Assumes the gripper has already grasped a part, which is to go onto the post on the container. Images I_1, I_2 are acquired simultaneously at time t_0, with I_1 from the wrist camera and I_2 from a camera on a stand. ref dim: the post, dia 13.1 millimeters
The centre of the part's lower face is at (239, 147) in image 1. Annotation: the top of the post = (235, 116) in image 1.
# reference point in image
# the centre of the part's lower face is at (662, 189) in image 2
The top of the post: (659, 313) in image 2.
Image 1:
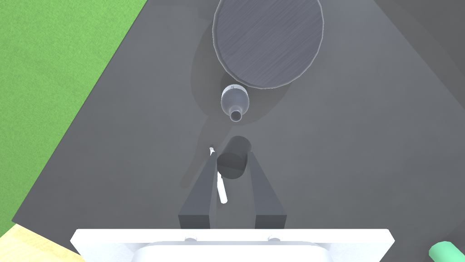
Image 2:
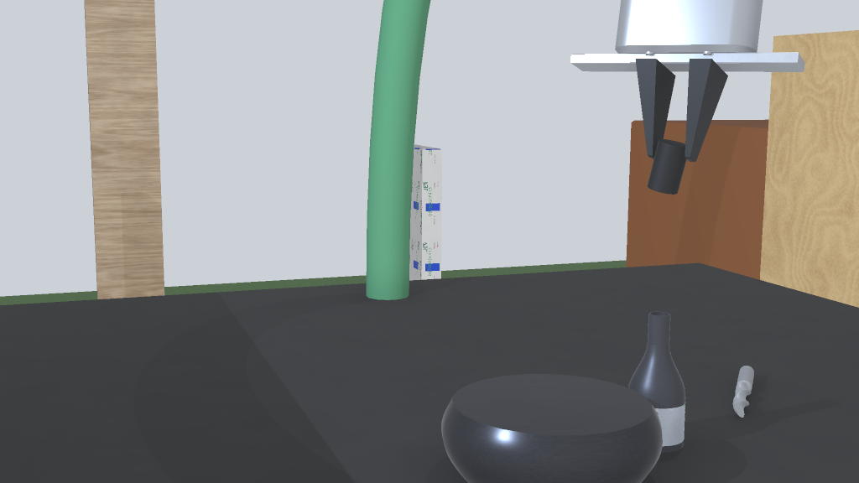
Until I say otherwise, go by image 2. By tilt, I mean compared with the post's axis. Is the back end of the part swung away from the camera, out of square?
No
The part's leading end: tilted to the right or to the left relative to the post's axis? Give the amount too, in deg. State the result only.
Left, 12 deg
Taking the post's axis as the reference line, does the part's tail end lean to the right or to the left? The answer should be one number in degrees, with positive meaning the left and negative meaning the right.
-12
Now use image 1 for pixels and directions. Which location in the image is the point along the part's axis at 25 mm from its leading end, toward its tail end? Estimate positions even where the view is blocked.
(231, 163)
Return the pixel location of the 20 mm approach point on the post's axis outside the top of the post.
(236, 122)
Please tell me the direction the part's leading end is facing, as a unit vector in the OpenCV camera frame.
[0.22, -0.33, 0.92]
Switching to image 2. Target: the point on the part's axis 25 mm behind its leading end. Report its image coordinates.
(672, 149)
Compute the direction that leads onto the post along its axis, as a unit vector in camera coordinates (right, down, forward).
[-0.01, 0.99, 0.15]
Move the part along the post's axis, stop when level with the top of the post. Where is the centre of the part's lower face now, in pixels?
(657, 314)
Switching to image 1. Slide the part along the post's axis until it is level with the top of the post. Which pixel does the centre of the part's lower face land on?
(236, 114)
